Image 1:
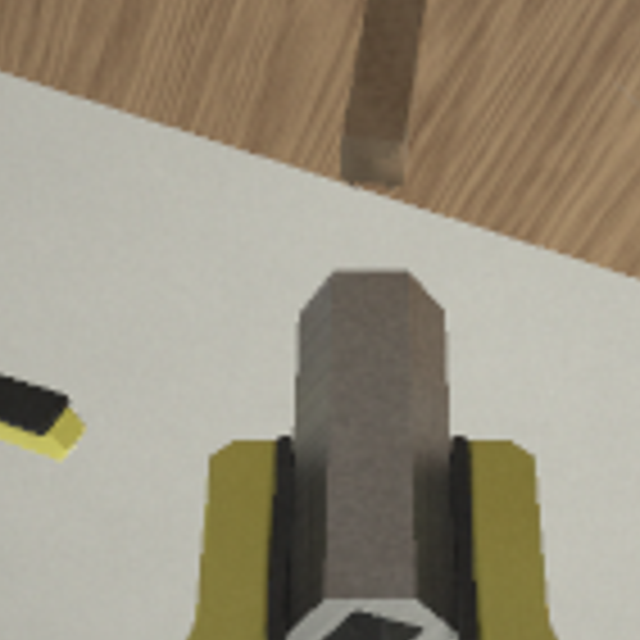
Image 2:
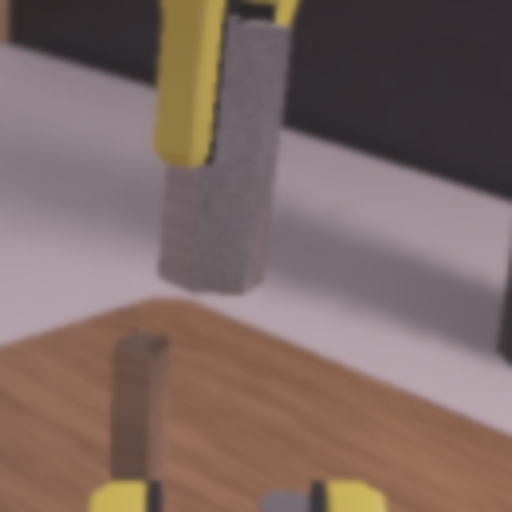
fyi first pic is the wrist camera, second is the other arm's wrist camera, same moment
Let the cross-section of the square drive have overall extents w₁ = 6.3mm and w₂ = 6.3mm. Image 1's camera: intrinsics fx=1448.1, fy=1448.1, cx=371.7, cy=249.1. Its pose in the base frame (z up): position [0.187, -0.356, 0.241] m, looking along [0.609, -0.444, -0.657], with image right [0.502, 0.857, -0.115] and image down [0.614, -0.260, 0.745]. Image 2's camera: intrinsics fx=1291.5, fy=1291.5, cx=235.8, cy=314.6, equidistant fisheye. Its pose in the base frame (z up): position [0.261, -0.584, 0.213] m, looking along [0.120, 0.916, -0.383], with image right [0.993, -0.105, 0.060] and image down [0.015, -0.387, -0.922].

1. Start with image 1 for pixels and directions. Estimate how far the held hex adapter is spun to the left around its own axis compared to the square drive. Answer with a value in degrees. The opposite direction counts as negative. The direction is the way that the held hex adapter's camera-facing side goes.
-29
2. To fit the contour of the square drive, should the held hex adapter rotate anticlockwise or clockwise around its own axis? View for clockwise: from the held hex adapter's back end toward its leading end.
anticlockwise
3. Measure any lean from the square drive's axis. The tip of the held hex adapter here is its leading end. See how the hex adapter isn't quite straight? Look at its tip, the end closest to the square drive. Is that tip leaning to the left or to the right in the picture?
Left
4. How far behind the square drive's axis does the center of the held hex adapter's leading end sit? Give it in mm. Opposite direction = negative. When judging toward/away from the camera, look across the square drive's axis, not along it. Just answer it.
9.3
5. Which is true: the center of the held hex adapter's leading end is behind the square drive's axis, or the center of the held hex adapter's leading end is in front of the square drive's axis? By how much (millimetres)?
9.3 mm behind
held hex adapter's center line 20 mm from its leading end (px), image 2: [224, 136]
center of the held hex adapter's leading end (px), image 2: [210, 282]
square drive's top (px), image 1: [370, 171]
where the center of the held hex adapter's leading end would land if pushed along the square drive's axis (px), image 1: [382, 235]
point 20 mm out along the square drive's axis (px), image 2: [147, 201]
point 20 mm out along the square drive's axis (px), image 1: [345, 328]
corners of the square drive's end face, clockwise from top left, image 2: [116, 340], [134, 327], [166, 335], [149, 348]
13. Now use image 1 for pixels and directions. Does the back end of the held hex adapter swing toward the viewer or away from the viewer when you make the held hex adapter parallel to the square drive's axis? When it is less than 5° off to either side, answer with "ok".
ok
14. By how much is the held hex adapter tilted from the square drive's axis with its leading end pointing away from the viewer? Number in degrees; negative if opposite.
1
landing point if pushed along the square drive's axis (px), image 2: [206, 349]
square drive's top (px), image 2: [142, 337]
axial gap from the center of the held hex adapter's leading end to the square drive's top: 10.0 mm
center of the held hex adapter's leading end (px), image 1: [371, 309]
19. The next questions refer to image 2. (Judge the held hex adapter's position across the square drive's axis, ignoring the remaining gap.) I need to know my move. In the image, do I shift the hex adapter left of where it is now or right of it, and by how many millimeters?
Left of it, 9.1 mm
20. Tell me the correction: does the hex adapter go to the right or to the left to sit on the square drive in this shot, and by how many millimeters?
To the left, 9.1 millimeters
